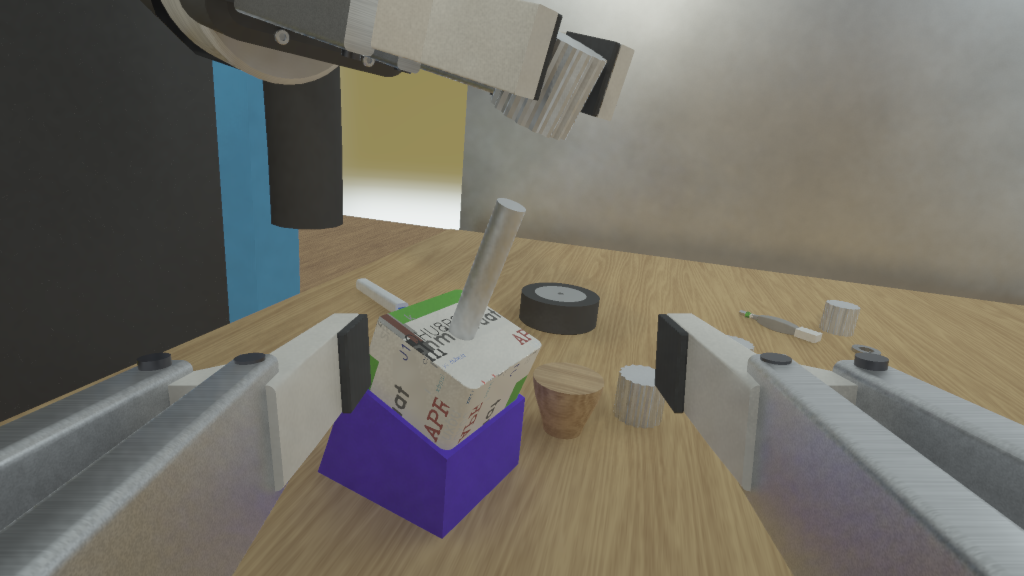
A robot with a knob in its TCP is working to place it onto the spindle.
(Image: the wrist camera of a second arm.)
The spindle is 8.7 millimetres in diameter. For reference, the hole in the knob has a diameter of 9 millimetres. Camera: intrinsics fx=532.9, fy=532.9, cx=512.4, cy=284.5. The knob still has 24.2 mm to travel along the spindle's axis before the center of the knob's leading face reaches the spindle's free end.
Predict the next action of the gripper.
Tilt the knob's tail end 5.3 deg left and 4.8 deg away from the camera, pivoting on its leading end. Shift the knob 4.0 mm right and 5.5 mm away from the camera. Then push it straight on.

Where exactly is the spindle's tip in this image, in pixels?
(511,204)

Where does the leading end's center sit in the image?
(528,118)

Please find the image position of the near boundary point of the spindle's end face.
(510,209)

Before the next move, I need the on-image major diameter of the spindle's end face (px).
31 px

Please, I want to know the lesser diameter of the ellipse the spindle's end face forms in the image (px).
9 px

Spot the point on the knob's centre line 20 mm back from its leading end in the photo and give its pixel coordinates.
(566,39)

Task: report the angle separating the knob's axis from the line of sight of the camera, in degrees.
77.6 deg

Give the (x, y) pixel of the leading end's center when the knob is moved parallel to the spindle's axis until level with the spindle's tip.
(496,204)

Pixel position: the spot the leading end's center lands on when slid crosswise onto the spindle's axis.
(544,121)

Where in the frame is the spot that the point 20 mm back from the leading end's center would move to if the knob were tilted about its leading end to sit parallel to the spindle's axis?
(559,36)

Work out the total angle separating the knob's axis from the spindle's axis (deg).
7.2 deg
